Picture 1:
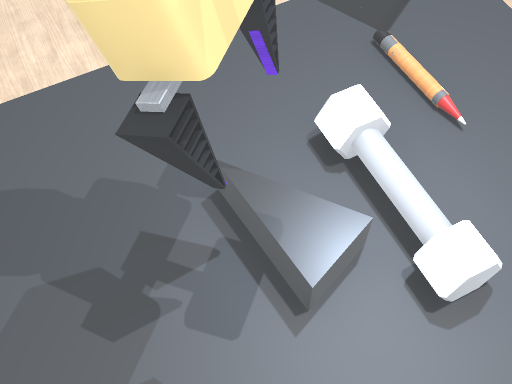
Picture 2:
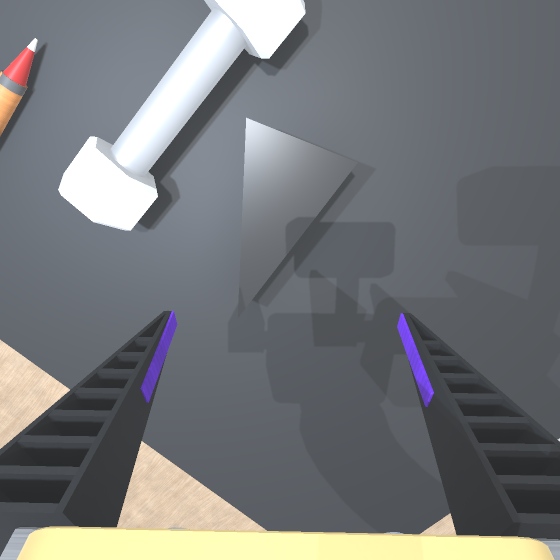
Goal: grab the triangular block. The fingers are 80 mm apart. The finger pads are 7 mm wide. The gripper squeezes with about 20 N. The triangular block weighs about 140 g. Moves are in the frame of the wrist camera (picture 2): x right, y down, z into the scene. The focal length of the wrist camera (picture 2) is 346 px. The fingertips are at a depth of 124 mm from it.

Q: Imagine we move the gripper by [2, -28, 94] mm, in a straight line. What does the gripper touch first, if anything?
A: Nothing

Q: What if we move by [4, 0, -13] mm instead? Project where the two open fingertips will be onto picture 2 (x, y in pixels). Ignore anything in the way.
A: [175, 321] and [423, 324]

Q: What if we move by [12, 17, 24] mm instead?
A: [221, 350] and [408, 353]
